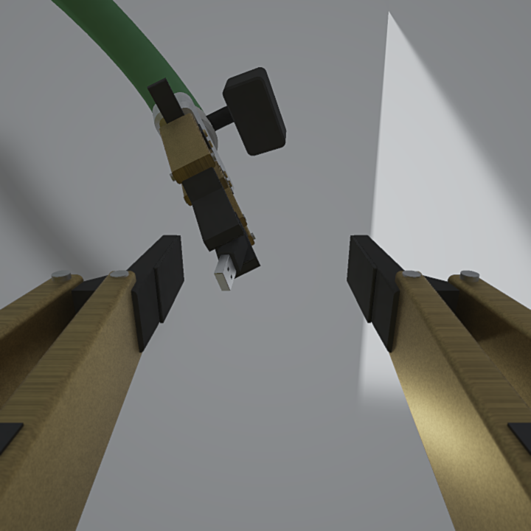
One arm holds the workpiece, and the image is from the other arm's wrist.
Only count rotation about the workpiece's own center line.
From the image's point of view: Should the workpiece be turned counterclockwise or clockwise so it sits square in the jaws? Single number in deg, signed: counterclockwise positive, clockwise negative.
+8

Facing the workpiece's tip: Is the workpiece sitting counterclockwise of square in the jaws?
No
